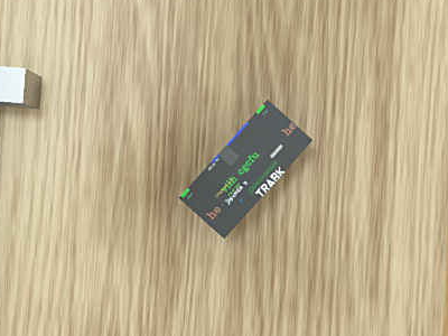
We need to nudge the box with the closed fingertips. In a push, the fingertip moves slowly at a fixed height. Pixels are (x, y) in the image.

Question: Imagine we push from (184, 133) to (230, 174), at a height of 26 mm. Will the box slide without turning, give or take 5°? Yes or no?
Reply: No
